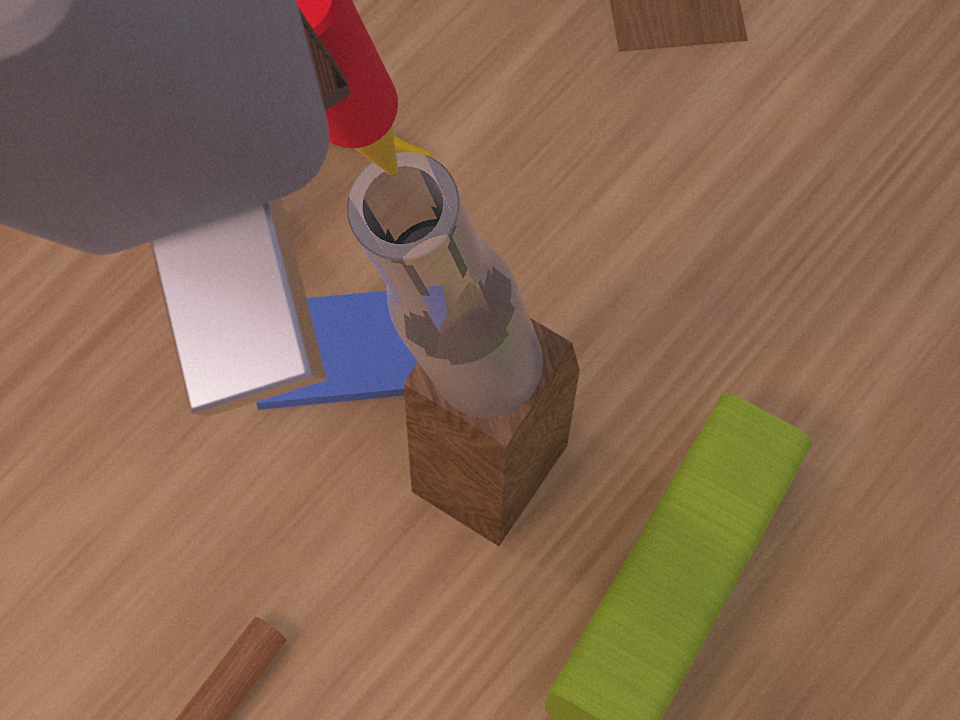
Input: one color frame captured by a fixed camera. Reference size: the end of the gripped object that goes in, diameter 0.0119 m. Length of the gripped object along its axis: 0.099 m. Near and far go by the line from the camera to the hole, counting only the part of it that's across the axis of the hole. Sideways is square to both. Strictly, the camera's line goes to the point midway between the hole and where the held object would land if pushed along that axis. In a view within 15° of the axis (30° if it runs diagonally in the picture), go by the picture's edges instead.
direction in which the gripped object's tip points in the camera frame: [0.10, 0.14, 0.99]
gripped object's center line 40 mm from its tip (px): (357, 111)
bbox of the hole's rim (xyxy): [362, 166, 442, 243]
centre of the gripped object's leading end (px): (392, 169)
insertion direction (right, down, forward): [0.12, 0.22, 0.97]
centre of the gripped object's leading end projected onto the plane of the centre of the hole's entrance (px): (409, 203)
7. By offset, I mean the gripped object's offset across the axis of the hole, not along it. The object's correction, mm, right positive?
-2 mm
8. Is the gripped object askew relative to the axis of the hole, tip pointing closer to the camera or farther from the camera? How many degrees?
farther, 5°
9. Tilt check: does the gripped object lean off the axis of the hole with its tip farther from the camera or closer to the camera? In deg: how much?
farther, 5°
